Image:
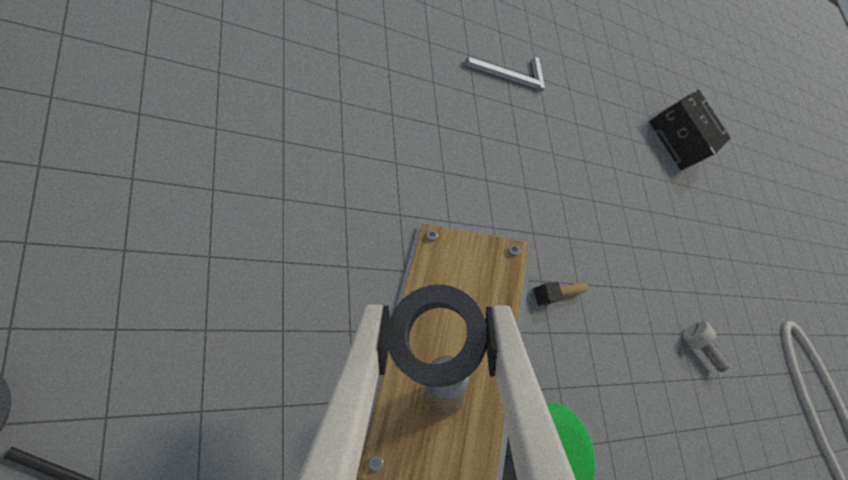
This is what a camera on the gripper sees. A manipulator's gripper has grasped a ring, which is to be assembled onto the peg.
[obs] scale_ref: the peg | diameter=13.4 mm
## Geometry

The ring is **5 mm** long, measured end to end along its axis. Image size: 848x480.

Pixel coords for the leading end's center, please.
[438, 337]

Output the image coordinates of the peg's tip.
[447, 375]

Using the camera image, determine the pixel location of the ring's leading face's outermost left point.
[391, 337]

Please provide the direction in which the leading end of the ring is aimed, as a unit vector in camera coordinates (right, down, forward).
[0.20, 0.41, 0.89]

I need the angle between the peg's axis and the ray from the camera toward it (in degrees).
15°

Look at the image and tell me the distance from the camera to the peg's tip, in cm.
16.2 cm

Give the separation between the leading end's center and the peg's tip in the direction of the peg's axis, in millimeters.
24.8 mm

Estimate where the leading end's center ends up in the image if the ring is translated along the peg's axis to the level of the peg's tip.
[438, 364]

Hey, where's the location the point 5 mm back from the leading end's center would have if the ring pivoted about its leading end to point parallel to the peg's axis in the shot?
[439, 330]

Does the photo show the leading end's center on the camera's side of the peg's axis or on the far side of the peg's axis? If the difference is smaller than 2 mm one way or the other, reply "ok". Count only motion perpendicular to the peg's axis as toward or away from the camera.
Far side

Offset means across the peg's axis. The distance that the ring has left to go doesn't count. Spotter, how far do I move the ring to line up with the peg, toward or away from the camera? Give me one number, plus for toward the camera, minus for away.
+3.3 mm

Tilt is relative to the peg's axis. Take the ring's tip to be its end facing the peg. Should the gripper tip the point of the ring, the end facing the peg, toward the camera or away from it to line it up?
Toward the camera

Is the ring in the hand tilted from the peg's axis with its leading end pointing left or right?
Right

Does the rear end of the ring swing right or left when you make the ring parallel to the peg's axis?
Right
